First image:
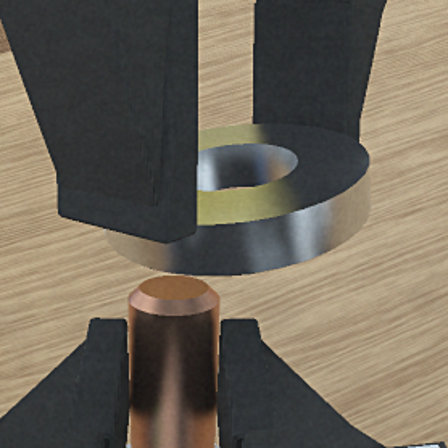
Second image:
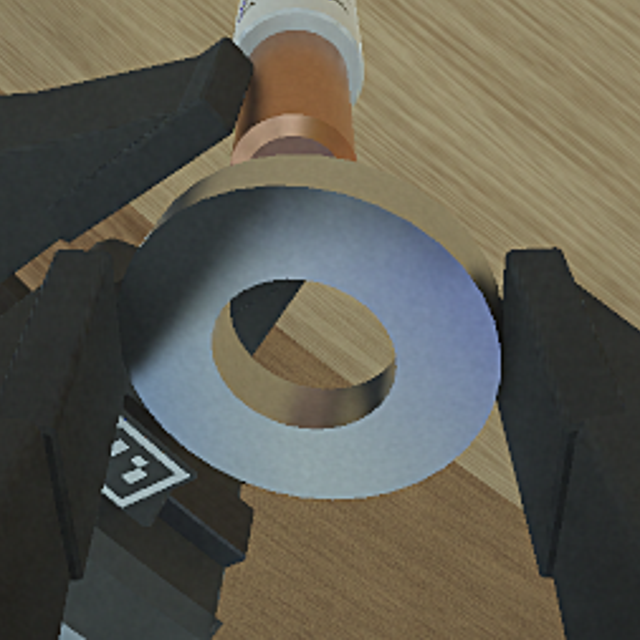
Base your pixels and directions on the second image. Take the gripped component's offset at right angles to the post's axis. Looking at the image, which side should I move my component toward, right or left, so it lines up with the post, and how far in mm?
Left, 2.7 mm

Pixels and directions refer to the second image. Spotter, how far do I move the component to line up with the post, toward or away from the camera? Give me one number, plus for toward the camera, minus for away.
+10.9 mm

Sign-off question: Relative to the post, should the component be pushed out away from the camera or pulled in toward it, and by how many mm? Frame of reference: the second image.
In toward the camera, 10.9 mm

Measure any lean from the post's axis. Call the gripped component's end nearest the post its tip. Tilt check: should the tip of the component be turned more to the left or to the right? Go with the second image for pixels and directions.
left

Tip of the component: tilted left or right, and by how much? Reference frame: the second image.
Right by 11.6°
